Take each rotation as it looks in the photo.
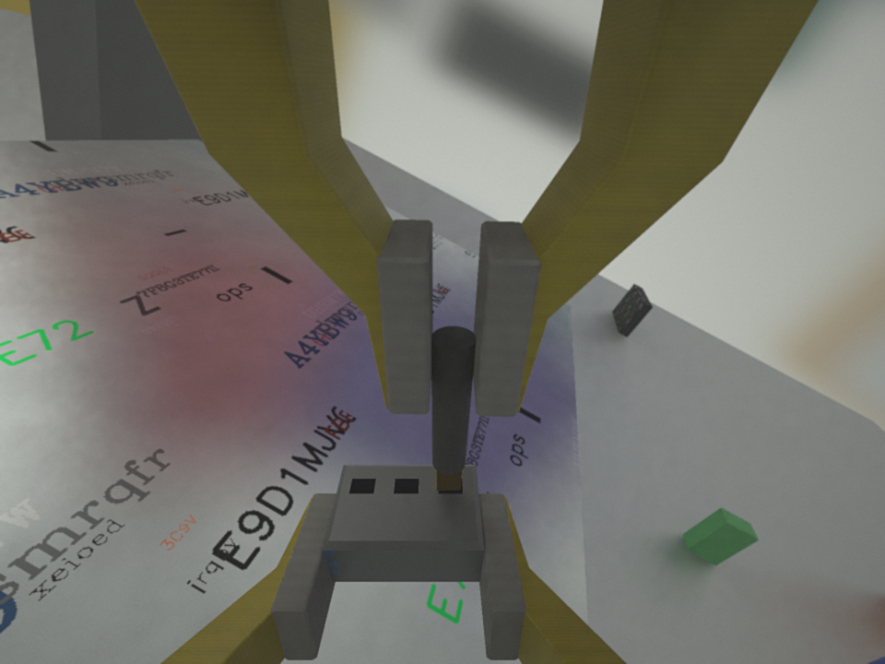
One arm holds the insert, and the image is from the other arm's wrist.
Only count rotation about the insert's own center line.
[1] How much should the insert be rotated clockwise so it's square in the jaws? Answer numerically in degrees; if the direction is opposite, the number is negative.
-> 4
